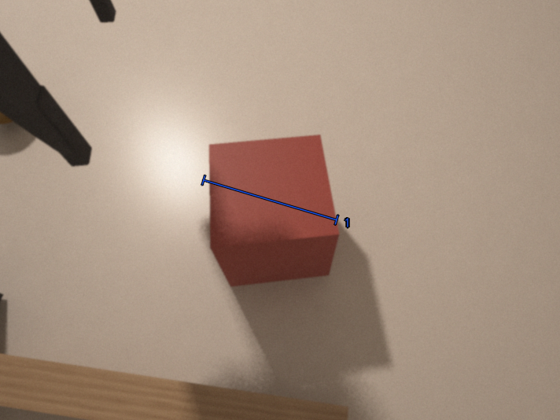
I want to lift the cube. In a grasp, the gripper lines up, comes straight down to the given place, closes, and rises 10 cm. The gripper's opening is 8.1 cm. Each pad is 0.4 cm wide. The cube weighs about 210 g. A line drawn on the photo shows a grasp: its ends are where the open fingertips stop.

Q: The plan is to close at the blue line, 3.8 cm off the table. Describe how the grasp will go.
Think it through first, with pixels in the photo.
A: Open fingertips: (203, 180) and (336, 219)
Way in: clear.
The fingers overlap it by 2.3 cm from their tips.
Width at the pads: 6.9 cm
Once gripped, the pads press on it about 25° from head-on.
Weight: about 210 g
Center of mass: (273, 214), 0.5 cm horizontally from the middle of where it's gripped
The pads can hold that.
Answer: It's held firmly, and lifts cleanly.
